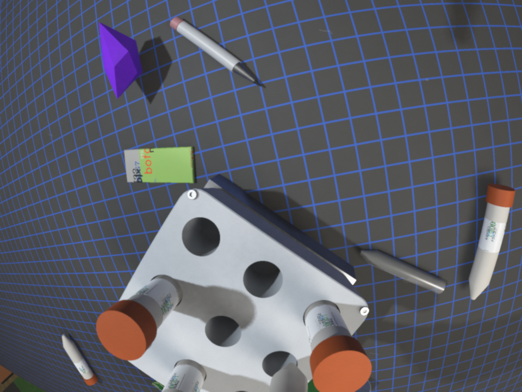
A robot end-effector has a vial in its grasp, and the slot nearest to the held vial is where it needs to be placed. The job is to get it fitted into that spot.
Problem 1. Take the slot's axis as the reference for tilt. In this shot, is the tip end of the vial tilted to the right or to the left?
It's tilted to the right.
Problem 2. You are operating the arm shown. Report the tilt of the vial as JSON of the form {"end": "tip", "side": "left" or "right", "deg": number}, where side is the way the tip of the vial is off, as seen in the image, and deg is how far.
{"end": "tip", "side": "right", "deg": 7}
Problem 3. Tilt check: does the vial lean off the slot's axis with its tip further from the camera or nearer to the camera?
further
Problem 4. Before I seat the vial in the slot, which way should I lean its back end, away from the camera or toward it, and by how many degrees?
Away from the camera, by 3 degrees.
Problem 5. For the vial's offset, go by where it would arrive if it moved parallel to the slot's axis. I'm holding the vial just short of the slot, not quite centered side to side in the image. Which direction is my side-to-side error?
Rightward.
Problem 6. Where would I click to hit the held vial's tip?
(291, 365)
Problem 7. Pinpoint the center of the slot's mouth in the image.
(279, 365)
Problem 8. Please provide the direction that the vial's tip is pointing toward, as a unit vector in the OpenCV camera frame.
[0.16, 0.00, 0.99]
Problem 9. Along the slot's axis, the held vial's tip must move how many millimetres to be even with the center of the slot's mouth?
2.4 mm
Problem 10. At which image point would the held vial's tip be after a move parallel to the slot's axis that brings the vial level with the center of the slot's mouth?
(291, 363)
